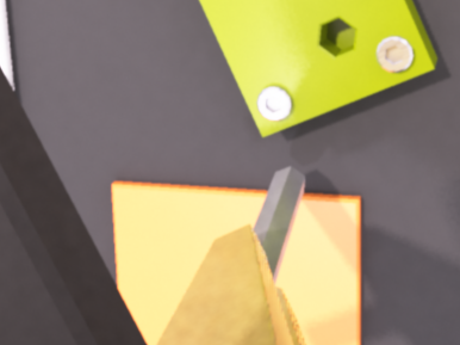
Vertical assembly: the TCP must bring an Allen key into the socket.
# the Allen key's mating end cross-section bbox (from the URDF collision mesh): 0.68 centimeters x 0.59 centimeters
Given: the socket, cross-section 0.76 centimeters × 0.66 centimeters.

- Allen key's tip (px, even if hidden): (289, 181)
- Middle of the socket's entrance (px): (336, 38)
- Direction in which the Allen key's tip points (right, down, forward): [0.16, -0.25, 0.95]
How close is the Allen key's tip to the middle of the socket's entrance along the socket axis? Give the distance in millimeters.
Can't tell exactly from nearly end-on: roughly 0 to 13 mm. A side view would settle it.
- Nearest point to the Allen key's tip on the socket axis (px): (336, 38)
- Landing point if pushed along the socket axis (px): (290, 180)
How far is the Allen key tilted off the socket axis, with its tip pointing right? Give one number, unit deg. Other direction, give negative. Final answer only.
-4
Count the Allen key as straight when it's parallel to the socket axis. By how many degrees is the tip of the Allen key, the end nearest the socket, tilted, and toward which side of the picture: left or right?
4° to the left
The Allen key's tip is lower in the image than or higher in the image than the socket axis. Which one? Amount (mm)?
28.9 mm lower
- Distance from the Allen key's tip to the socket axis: 30.2 mm
